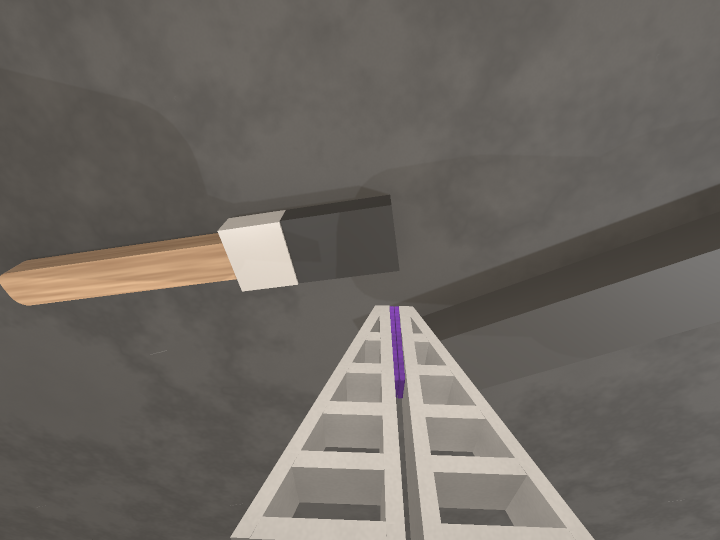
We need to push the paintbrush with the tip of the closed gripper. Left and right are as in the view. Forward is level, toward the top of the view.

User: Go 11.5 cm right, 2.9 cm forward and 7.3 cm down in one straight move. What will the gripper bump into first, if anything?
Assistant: The table
